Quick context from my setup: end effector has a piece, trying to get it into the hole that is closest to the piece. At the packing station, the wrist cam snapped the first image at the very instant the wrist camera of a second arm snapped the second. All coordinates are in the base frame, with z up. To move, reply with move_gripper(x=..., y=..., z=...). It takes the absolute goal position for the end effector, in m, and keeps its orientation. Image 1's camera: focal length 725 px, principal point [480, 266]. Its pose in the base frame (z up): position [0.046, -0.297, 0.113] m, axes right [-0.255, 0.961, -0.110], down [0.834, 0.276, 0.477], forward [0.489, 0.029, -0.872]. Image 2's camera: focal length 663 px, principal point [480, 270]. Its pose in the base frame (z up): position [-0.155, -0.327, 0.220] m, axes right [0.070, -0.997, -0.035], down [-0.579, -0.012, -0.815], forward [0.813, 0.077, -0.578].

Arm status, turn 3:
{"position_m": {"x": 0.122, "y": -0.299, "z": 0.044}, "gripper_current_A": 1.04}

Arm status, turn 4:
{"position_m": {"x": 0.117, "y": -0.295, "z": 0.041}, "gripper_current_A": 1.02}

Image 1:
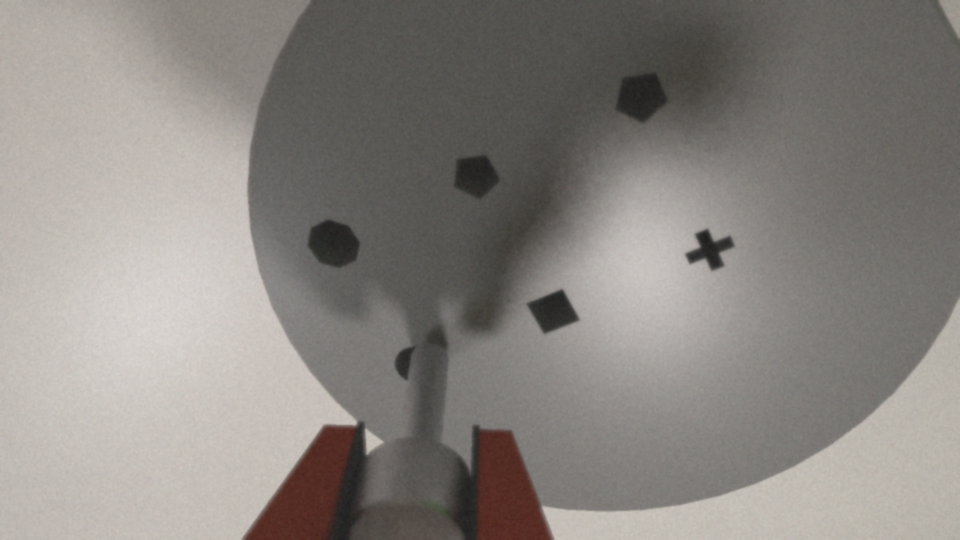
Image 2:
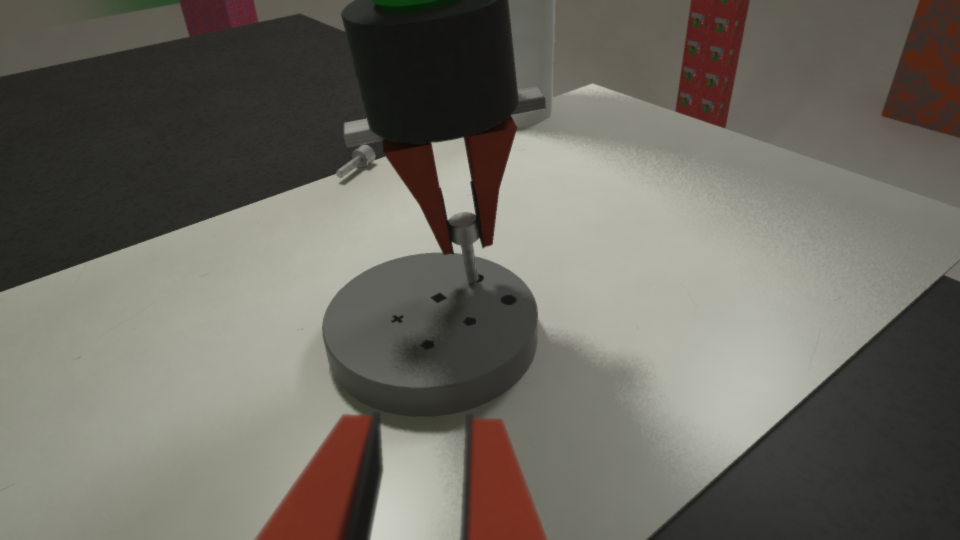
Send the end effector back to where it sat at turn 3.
move_gripper(x=0.122, y=-0.299, z=0.044)

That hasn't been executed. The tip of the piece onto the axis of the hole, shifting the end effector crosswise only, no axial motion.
move_gripper(x=0.121, y=-0.297, z=0.041)
